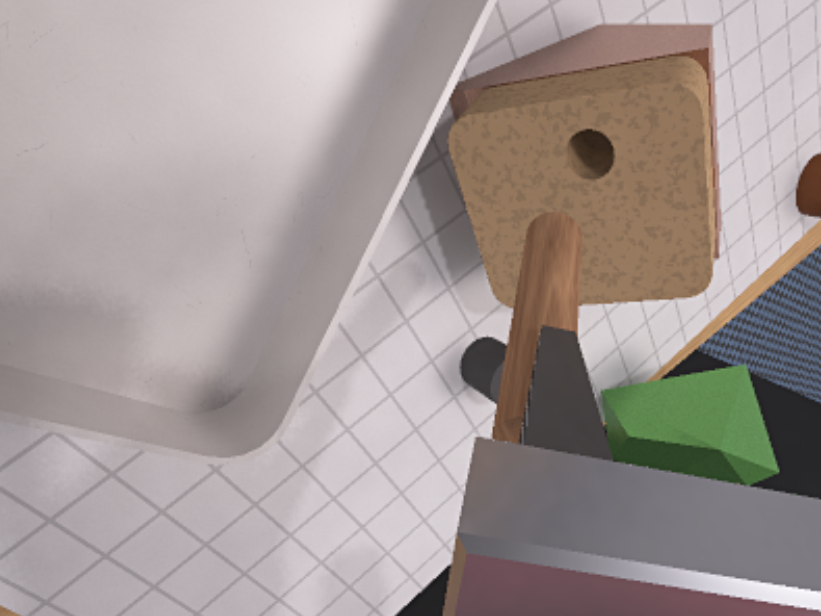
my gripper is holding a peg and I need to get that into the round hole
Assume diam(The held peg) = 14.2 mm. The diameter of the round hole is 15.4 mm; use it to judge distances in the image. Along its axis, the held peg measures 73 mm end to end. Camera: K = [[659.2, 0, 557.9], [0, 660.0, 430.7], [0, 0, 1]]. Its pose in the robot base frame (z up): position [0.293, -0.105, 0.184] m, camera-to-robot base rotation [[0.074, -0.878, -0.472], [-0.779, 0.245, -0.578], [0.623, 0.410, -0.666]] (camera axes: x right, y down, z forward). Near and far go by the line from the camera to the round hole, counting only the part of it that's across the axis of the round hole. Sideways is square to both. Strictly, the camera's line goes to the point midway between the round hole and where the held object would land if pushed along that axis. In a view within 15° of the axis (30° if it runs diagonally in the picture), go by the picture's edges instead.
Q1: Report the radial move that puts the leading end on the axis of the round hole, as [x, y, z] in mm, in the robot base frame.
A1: [0.8, 0.2, 0.1]
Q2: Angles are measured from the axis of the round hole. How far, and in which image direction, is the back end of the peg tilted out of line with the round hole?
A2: 8.6° to the right
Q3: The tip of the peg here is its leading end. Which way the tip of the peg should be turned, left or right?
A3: It should be turned to the right.
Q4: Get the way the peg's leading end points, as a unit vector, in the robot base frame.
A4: [0.28, -0.62, -0.73]
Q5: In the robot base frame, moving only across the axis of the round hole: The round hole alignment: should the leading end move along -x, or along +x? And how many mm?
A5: +x, 0.8 mm
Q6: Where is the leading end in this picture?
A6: [554, 238]
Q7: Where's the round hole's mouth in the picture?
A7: [590, 155]
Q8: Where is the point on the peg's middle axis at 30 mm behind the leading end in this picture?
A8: [546, 305]
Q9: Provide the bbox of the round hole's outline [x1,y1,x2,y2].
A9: [565, 129, 614, 179]
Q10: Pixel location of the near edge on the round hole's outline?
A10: [600, 132]
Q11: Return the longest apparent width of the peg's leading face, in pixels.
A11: 56 px
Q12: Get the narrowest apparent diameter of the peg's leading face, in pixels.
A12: 51 px
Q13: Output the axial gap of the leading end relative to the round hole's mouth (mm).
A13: 53.3 mm
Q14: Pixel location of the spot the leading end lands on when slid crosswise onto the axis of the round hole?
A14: [554, 235]
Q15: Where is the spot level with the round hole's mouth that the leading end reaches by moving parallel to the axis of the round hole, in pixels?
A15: [590, 158]
